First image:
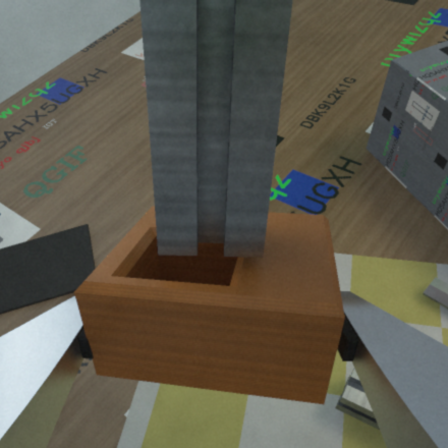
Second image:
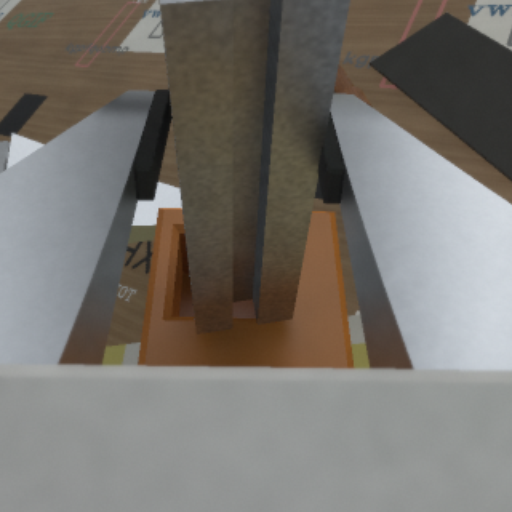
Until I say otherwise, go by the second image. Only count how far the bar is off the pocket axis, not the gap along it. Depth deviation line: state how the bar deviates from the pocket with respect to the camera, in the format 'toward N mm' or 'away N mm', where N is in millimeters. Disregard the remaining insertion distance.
toward 4.5 mm
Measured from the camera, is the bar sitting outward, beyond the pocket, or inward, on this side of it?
Inward
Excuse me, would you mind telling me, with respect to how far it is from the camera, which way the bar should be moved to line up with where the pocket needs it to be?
Farther from the camera
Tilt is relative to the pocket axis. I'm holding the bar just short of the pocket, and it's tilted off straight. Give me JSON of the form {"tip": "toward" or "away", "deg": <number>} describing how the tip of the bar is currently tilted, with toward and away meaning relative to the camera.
{"tip": "away", "deg": 2}
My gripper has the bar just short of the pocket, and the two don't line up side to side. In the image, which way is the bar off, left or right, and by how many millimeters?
Right, 3.5 mm
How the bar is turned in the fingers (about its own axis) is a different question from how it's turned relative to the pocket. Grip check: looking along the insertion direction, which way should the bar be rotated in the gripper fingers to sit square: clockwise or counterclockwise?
Clockwise
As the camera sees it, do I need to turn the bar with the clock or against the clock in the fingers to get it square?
with
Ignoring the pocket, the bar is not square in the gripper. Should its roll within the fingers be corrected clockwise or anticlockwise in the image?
Clockwise
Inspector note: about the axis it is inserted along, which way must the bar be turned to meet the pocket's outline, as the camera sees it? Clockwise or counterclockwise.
clockwise
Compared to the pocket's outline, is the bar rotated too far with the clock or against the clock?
against
